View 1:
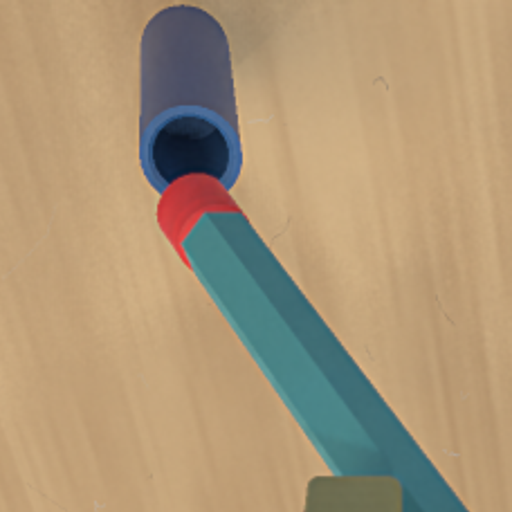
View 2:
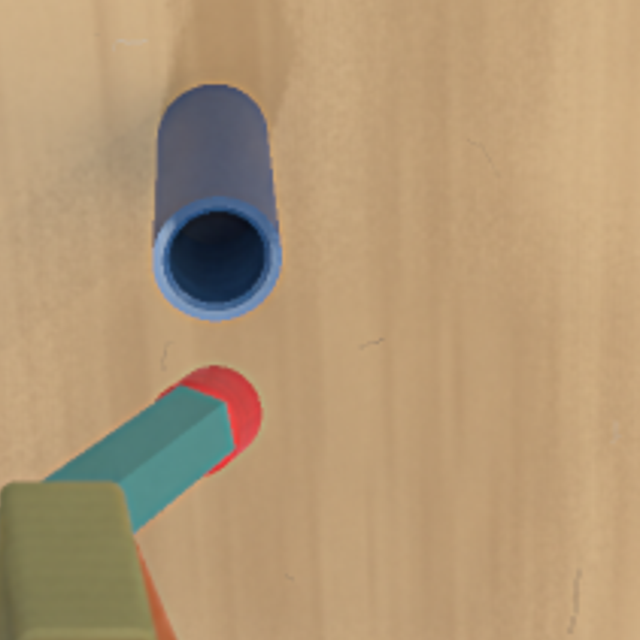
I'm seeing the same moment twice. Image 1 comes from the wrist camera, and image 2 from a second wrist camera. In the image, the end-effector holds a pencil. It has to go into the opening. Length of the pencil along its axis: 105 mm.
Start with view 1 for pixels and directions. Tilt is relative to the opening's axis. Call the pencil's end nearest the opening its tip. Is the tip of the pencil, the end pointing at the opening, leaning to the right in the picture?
No

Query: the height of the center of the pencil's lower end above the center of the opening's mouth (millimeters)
34.6

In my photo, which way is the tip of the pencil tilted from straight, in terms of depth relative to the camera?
Toward the camera

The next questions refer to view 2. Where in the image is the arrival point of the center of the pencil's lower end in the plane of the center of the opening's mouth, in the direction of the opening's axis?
[214, 303]

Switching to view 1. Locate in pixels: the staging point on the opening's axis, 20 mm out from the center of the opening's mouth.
[193, 205]

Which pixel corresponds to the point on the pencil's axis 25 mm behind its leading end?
[258, 299]

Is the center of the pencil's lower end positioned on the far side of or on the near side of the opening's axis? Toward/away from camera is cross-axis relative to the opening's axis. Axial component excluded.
near side

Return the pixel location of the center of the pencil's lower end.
[190, 206]

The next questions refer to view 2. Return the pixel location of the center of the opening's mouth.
[217, 259]

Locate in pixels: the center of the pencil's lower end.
[218, 410]

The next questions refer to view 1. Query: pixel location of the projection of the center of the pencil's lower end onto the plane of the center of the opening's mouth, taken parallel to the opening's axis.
[186, 119]

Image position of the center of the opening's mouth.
[191, 156]

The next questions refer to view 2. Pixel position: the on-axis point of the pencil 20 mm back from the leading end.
[162, 452]

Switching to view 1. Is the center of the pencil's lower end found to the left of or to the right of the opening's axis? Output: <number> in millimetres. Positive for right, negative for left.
-0.4

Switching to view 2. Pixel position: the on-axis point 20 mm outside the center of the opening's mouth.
[219, 316]

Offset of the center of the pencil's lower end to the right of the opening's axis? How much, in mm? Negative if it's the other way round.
-0.5
